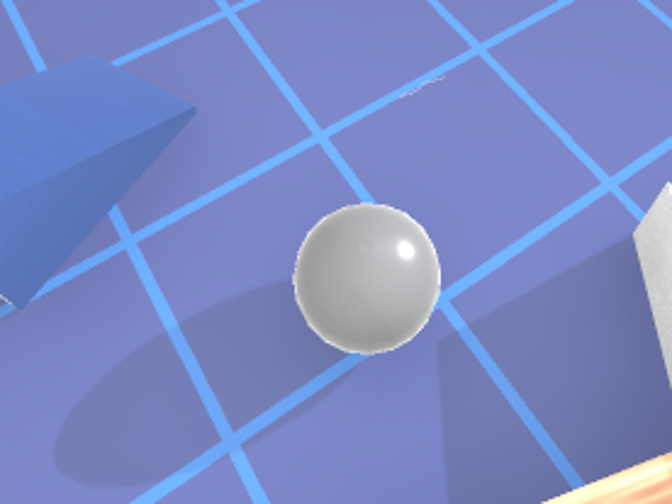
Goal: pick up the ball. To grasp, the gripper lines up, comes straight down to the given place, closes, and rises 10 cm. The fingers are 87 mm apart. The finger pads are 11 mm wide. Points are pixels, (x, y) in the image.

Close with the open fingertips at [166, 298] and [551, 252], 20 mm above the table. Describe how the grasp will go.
It's held firmly, and lifts cleanly.
